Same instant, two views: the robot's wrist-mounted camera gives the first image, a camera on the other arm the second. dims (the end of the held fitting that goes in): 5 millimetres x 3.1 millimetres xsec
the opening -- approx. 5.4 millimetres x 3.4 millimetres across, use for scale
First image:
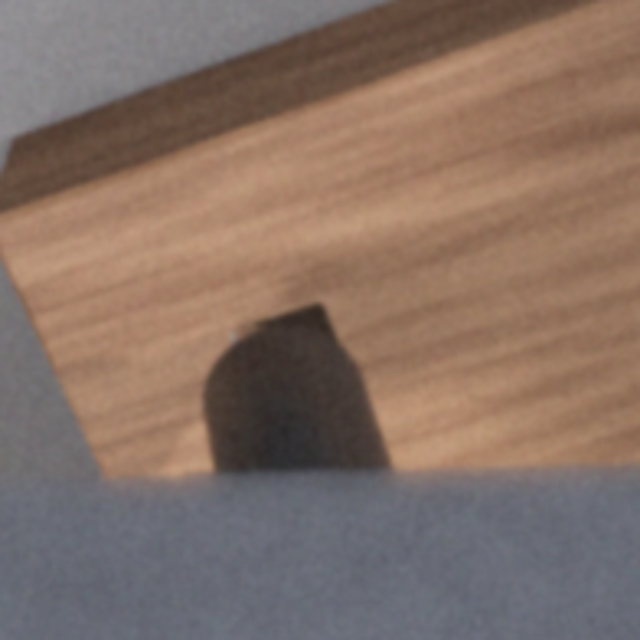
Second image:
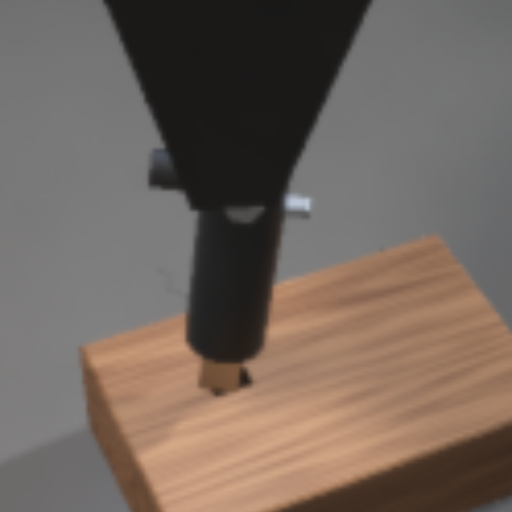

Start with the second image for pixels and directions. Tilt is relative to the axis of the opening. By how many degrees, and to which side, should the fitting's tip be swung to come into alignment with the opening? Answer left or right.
6.7 degrees, right
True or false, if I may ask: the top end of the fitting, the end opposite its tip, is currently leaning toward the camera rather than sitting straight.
False
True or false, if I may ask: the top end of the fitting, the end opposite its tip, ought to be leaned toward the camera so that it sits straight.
True
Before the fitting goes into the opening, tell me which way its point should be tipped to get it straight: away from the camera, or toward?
Away
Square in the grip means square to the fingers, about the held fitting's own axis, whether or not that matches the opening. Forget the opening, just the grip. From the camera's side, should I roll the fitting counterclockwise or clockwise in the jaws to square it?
counterclockwise
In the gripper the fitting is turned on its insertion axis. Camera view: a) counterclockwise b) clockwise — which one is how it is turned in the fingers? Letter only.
b
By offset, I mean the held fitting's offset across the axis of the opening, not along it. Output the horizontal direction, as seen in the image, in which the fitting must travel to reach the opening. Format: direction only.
right
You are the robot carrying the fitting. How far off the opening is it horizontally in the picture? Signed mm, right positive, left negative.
-1 mm
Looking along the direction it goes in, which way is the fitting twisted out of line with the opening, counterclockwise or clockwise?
It's twisted 26.6° clockwise out of line.
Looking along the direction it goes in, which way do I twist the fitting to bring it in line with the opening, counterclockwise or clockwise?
Twist it 26.6° counterclockwise.
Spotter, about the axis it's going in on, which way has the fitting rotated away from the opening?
Clockwise
